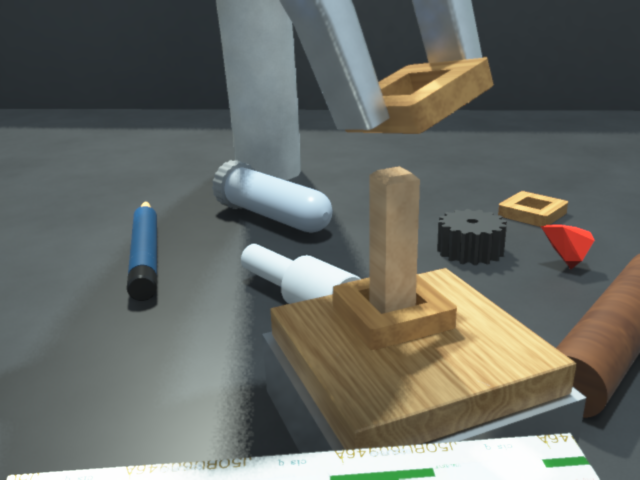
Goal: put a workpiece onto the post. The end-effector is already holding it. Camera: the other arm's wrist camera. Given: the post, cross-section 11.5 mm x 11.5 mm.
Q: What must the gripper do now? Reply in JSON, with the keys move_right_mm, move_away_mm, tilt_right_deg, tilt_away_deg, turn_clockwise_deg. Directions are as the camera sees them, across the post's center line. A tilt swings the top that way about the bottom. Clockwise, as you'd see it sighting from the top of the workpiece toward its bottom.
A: {"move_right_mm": -6.4, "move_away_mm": 5.5, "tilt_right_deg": 17, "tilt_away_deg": 5, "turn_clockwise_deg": 16}
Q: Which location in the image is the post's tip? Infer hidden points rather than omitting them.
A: (394, 171)
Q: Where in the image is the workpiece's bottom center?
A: (417, 109)
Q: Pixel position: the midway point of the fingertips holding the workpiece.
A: (411, 93)
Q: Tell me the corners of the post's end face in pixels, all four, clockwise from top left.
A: (377, 170), (399, 166), (412, 173), (389, 177)
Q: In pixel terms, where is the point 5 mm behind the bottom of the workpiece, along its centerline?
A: (412, 93)
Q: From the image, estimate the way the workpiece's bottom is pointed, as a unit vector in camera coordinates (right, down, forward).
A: [0.34, 0.84, 0.41]
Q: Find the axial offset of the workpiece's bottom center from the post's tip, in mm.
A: 20.6 mm
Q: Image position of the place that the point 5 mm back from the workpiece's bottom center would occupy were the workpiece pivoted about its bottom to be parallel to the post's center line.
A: (417, 92)
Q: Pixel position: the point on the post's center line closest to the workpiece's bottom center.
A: (395, 105)
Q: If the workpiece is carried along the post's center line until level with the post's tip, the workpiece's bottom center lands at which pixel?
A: (415, 177)
